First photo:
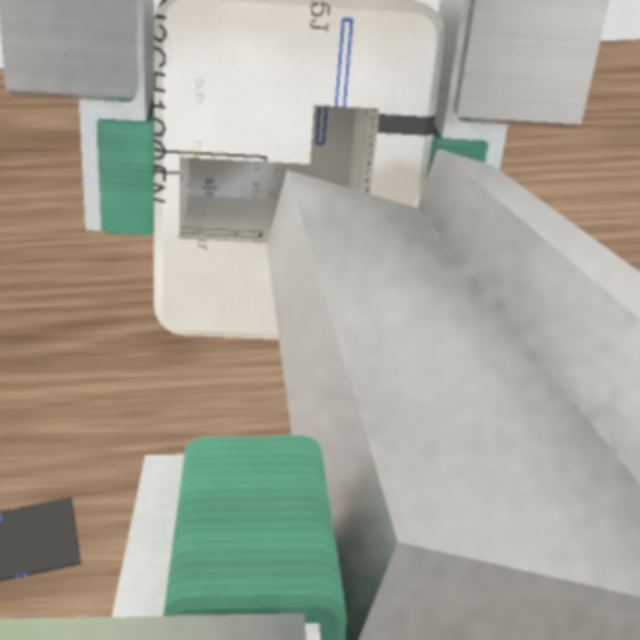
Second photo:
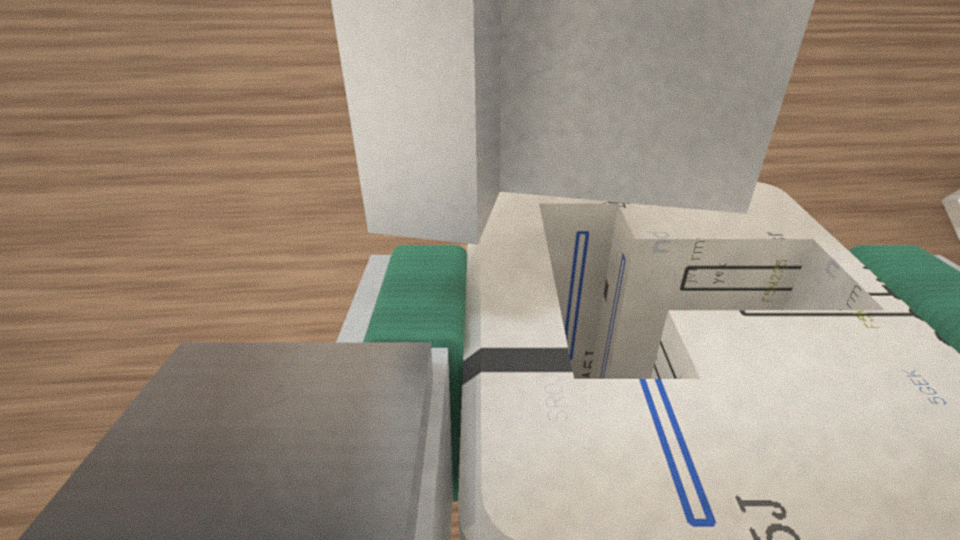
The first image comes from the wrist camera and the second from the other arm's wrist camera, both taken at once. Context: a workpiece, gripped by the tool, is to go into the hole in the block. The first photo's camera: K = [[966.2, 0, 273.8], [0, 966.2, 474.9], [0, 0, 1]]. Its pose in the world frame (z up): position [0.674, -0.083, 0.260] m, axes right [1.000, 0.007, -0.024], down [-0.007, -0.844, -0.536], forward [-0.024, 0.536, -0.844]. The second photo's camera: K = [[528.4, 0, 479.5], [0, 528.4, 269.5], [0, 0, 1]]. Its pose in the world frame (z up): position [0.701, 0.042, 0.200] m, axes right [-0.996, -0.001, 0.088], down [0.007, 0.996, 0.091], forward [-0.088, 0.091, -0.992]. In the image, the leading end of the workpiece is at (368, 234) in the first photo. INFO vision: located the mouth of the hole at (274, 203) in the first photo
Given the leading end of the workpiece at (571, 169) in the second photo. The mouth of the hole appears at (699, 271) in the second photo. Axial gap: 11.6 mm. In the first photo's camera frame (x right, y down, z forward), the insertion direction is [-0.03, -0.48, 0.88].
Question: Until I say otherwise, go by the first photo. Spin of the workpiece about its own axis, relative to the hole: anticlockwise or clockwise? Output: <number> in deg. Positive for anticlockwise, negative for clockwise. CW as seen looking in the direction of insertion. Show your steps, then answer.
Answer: Across its tip, its midline runs from (339, 323) to (400, 137)
Matched to the hole, that would run from (359, 326) to (379, 133)
So it's rolled about 13° clockwise
Answer: -13
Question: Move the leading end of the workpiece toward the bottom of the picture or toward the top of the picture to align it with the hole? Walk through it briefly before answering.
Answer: Tip at (368, 234), hole at (274, 203)
Gap along the axis ≈ 11.6 mm
Pushed straight in, it lands at (361, 217)
Its miss has a component of 14.4 px toward the bottom of the picture
Scale that way ≈ 5.78 px/mm
Offset = 14.4 / 5.78 = 2.5 mm
Answer: Up
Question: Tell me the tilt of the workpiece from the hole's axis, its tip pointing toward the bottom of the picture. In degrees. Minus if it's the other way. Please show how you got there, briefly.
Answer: Tip at (368, 234)
50 mm back along its center line: (422, 335)
If it were straight, that would be at (415, 342)
The difference has a component of 7.1 px toward the top of the picture
At about 7.96 px/mm, that's 7.1 / 7.96 = 0.9 mm
Its tail end leans asin(0.9 / 50) = 1° that way, so its tip points toward the bottom of the picture
Answer: 1
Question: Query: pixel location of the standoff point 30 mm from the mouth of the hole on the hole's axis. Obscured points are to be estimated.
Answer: (280, 250)
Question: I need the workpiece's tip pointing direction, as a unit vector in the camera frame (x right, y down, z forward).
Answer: [-0.04, -0.46, 0.89]
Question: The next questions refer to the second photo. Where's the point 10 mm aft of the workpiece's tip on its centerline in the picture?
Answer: (580, 69)
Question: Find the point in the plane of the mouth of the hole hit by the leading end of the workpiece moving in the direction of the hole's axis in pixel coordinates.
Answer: (561, 263)
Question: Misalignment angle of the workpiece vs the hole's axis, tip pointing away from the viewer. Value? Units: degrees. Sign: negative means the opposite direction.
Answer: 1
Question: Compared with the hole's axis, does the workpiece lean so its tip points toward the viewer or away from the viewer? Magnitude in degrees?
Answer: 1° away
